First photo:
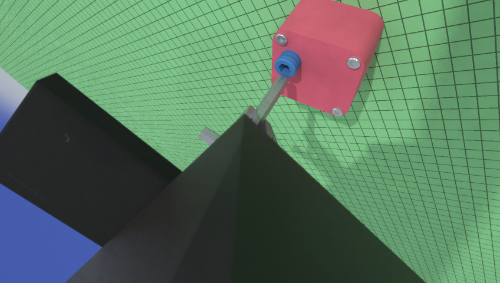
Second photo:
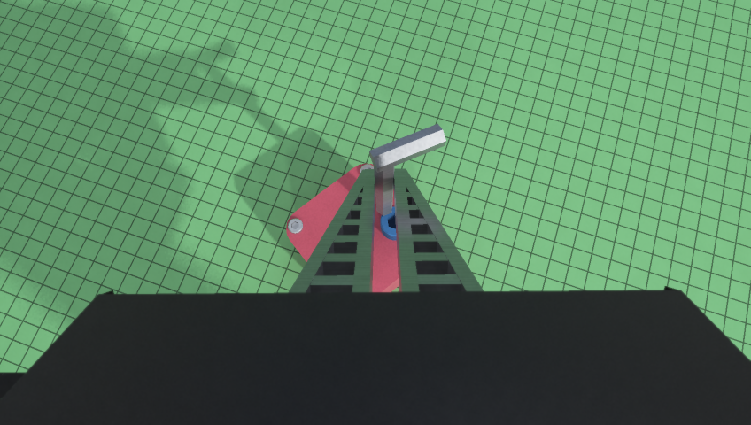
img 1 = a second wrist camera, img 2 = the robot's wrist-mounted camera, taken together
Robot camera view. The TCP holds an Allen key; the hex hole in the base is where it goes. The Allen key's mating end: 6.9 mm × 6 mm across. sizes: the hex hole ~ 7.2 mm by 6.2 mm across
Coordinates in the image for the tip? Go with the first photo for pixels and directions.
(283, 79)
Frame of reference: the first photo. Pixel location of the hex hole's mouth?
(284, 69)
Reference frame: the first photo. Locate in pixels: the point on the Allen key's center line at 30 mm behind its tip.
(257, 118)
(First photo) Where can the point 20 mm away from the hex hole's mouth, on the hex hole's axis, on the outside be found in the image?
(267, 94)
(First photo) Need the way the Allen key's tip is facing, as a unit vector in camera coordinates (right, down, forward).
[0.48, -0.75, 0.45]
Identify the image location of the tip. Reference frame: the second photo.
(384, 208)
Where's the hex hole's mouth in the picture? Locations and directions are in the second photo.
(395, 220)
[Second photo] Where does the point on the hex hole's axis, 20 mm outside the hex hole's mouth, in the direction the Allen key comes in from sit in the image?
(396, 206)
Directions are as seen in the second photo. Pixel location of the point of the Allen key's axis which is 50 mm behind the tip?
(384, 160)
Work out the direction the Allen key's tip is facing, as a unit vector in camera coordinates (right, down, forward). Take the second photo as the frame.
[0.02, 0.27, 0.96]
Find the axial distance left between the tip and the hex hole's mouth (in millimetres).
1.4 mm
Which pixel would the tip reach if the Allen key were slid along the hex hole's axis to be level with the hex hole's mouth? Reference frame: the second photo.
(384, 209)
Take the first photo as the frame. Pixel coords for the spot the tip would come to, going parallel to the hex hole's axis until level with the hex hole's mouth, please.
(284, 78)
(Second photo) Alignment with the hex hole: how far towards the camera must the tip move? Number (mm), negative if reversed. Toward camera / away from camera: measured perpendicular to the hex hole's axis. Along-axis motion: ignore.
4.7
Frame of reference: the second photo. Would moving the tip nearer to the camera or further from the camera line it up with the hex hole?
nearer
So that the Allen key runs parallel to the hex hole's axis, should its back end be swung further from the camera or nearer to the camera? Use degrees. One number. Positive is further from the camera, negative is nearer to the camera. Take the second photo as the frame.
0
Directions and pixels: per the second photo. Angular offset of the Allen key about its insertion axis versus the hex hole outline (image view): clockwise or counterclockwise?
clockwise
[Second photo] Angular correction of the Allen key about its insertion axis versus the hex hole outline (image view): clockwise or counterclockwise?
counterclockwise
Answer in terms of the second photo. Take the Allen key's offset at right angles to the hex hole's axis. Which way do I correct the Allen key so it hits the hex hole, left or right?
right
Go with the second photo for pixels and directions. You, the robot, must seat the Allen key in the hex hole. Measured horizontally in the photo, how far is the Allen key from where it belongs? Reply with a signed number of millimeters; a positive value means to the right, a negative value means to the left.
-4.5 mm
